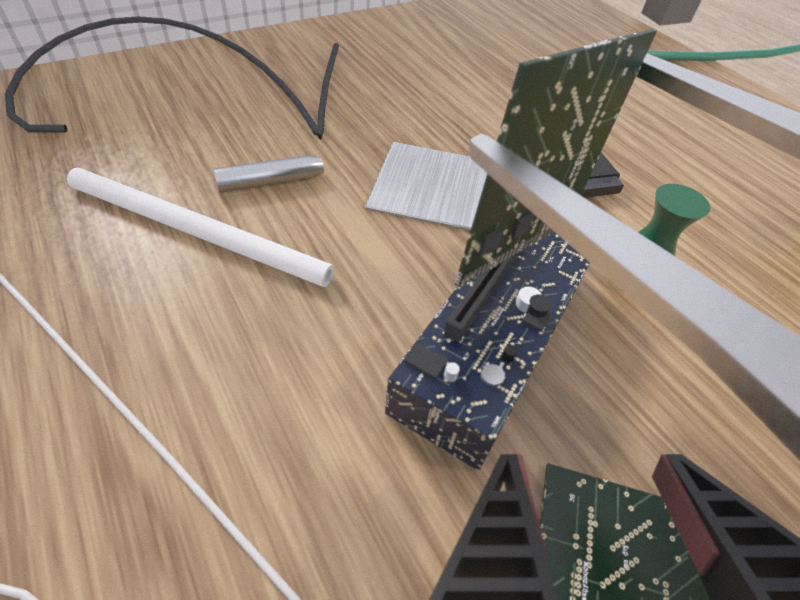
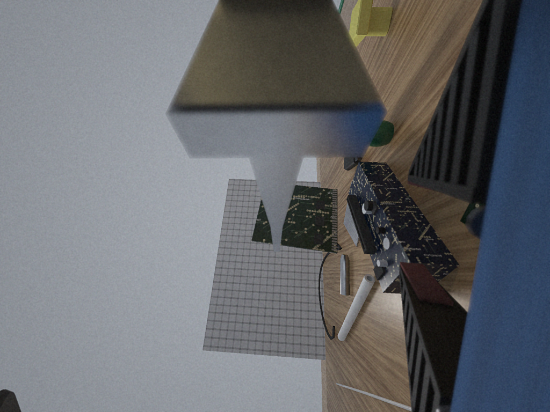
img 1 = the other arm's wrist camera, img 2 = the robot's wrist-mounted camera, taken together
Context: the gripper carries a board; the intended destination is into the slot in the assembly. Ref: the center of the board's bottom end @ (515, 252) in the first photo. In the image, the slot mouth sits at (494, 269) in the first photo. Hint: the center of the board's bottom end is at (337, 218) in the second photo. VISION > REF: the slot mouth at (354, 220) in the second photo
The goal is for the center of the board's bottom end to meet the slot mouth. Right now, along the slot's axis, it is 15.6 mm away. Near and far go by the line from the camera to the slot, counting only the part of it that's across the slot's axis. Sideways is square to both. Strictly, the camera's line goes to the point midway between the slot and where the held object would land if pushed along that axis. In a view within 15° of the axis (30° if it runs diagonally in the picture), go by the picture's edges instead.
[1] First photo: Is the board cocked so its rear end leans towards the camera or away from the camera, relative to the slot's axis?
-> away
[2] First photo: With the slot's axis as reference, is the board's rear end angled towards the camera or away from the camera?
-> away
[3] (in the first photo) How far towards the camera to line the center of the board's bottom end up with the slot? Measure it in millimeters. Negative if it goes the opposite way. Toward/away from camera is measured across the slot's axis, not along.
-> -5.7
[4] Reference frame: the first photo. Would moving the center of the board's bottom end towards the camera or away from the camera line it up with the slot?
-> away
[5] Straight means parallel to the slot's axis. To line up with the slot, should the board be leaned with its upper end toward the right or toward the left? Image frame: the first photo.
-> Its upper end should be leaned toward the left.
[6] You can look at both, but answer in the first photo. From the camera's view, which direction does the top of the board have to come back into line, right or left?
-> Left
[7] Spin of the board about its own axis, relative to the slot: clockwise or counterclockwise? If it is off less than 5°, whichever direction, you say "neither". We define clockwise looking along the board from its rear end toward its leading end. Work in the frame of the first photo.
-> clockwise
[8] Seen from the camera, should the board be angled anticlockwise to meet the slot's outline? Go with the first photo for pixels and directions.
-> Yes
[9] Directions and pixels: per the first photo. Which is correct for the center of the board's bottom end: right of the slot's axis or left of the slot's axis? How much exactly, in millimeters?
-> right, 4.9 mm
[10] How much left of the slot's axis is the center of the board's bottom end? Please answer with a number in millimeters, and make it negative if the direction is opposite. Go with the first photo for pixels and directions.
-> -4.9
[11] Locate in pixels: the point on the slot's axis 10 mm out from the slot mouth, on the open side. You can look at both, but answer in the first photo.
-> (500, 248)
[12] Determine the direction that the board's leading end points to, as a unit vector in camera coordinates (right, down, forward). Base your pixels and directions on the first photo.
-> [-0.13, 0.69, 0.71]
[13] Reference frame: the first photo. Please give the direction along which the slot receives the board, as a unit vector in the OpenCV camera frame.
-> [-0.07, 0.63, 0.77]
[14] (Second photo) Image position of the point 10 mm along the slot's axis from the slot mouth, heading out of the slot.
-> (341, 220)
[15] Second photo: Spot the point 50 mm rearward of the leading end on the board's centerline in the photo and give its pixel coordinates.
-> (272, 210)
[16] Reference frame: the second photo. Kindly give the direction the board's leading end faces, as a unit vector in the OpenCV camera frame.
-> [0.99, 0.12, -0.12]
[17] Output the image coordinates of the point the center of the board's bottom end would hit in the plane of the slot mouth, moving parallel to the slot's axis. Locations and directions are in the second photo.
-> (358, 219)
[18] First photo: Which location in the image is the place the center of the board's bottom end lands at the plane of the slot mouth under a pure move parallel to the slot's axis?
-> (504, 285)
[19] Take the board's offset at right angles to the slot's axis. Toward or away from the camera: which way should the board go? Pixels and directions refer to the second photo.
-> Away from the camera
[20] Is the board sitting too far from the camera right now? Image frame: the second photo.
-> No
